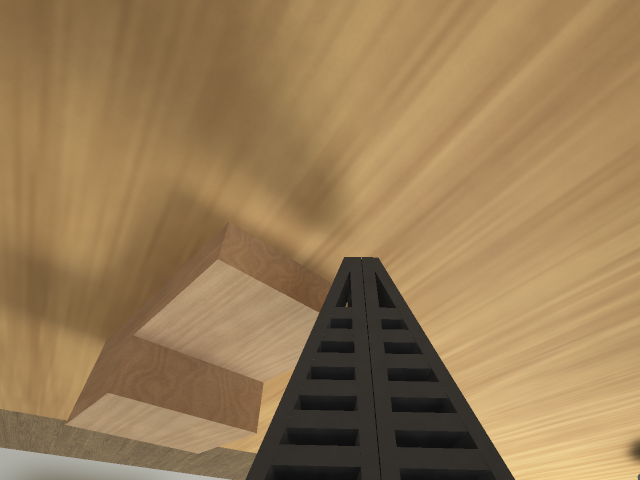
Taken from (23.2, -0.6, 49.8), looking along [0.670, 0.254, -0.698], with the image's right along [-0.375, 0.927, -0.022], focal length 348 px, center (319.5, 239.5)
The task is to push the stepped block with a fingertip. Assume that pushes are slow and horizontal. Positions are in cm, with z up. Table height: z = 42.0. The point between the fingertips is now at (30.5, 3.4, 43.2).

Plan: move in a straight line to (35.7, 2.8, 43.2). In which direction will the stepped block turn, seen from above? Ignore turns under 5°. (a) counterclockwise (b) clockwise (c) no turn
b
